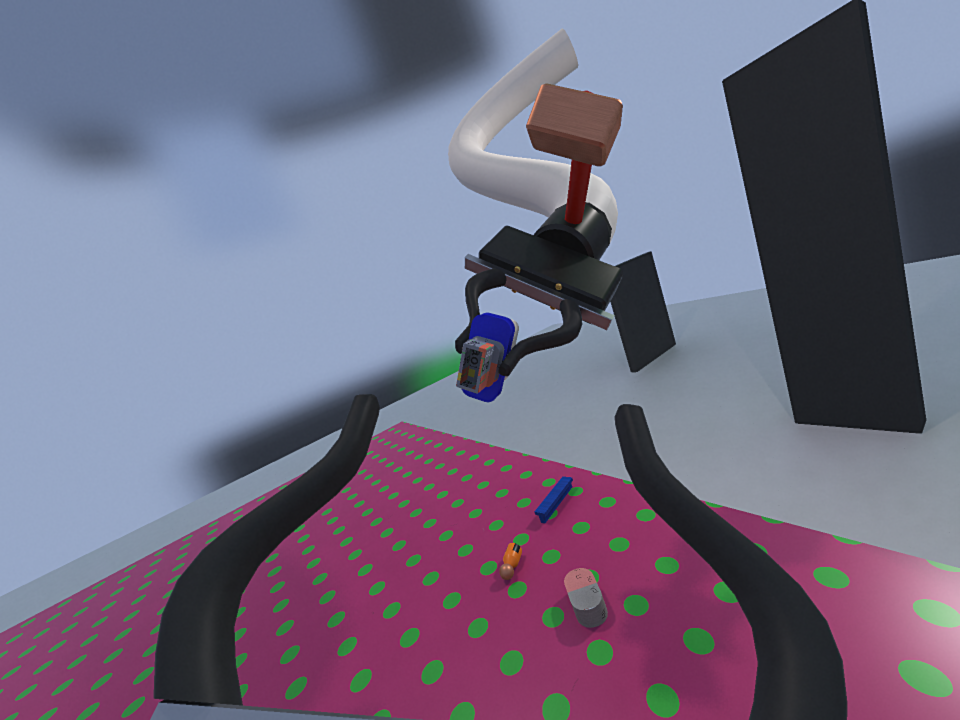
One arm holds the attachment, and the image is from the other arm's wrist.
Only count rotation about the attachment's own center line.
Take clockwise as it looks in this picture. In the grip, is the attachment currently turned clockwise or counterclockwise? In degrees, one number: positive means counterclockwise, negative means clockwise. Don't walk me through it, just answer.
+9

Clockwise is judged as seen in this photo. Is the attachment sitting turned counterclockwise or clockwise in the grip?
Counterclockwise
